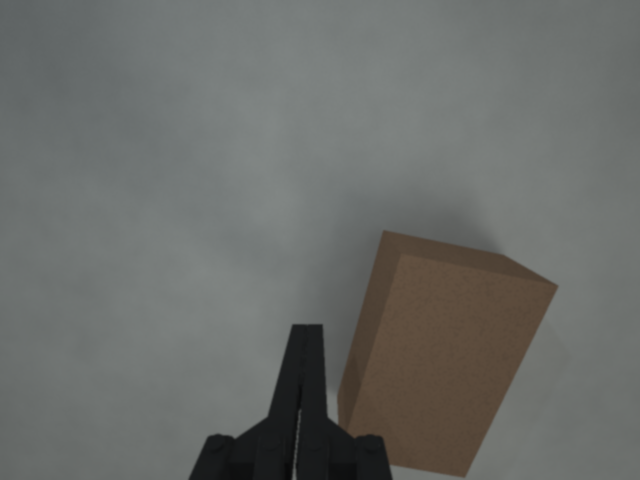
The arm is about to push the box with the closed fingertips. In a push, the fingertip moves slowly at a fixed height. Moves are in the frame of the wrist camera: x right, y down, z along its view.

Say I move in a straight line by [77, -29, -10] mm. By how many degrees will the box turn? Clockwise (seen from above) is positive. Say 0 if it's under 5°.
34

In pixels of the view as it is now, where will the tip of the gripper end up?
[481, 276]

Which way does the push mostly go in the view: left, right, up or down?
right

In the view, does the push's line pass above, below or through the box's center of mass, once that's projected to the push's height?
Above it

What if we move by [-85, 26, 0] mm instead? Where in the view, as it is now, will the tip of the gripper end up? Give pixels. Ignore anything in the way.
[129, 389]

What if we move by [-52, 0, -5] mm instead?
[193, 337]
